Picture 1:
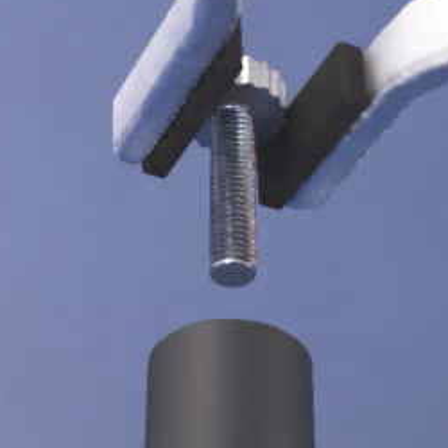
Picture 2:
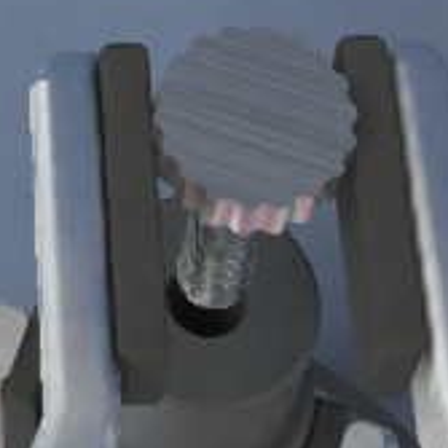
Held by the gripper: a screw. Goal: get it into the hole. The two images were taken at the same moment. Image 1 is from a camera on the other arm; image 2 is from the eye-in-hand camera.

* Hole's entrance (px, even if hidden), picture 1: (229, 362)
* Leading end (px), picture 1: (232, 274)
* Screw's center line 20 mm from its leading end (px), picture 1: (233, 95)
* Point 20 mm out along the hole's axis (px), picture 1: (230, 172)
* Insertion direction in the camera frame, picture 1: [-0.06, 0.82, -0.56]
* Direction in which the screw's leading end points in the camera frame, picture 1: [-0.06, 0.83, -0.56]
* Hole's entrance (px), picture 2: (206, 298)
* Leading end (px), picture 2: (212, 275)
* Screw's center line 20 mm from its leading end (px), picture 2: (255, 117)
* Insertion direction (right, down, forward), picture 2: [-0.01, 0.55, 0.84]
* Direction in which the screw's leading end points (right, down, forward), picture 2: [0.00, 0.55, 0.84]
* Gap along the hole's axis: 8 mm
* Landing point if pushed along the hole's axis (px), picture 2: (199, 324)
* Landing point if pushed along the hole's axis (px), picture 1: (232, 351)
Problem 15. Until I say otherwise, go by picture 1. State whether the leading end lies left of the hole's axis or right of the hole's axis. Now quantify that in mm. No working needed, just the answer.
0 mm
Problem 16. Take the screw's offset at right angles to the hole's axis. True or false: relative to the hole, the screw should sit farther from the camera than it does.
True
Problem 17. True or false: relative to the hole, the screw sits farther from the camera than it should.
False
